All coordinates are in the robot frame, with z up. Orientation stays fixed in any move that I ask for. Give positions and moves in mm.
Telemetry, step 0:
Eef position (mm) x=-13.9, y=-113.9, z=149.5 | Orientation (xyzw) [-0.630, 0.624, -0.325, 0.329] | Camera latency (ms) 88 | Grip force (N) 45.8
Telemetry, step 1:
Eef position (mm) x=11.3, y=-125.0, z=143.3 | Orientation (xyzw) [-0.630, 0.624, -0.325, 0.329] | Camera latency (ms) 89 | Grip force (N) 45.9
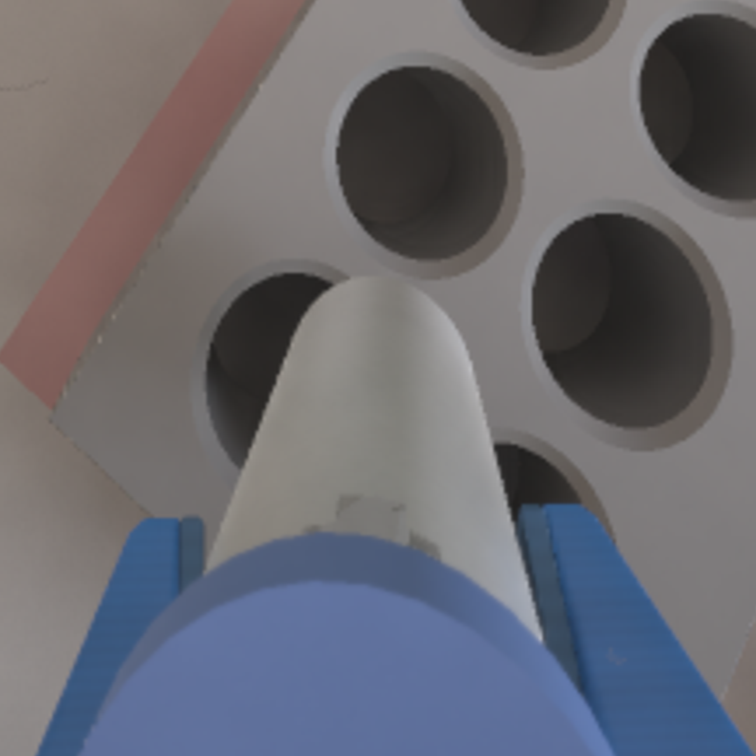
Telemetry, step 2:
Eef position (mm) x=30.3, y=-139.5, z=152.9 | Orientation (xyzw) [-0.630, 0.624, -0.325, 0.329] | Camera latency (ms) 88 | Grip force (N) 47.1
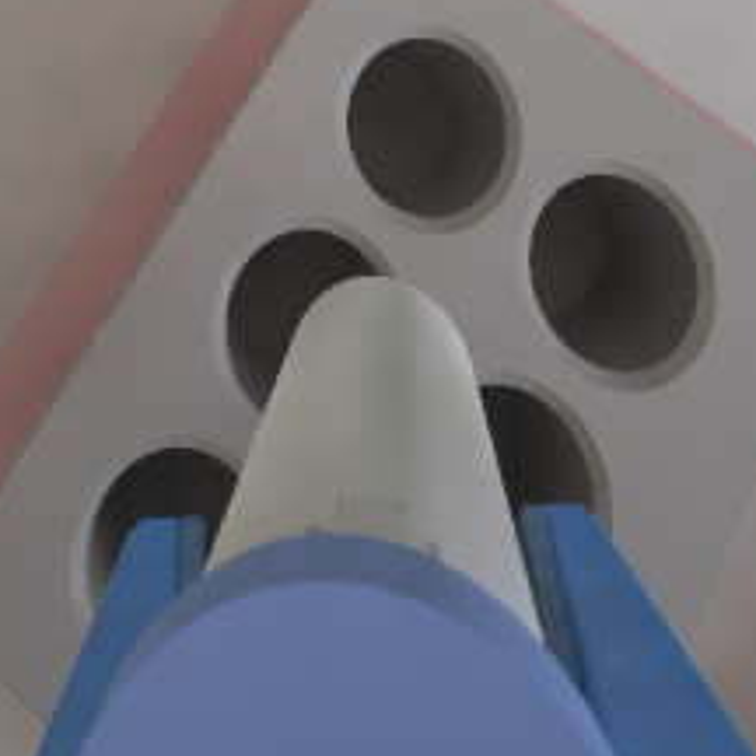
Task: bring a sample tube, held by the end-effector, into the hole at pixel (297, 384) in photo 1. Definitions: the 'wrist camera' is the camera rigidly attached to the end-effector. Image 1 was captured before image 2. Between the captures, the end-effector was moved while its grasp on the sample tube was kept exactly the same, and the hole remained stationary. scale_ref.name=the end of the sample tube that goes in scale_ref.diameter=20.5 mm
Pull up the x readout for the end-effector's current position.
30.3
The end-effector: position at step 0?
x=-13.9, y=-113.9, z=149.5
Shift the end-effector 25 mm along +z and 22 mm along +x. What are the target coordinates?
x=52.3, y=-139.5, z=177.9
